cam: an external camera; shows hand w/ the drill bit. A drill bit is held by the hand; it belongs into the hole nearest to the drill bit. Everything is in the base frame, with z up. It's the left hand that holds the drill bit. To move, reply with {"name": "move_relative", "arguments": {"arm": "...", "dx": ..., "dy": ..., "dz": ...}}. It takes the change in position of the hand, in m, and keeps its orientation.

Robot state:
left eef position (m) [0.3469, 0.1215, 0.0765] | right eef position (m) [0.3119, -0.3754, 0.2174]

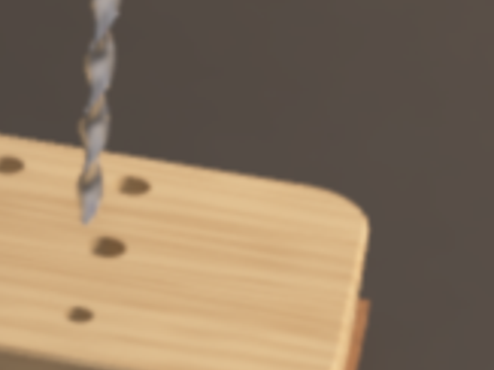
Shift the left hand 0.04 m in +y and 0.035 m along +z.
{"name": "move_relative", "arguments": {"arm": "left", "dx": 0.0000, "dy": 0.0400, "dz": 0.0350}}
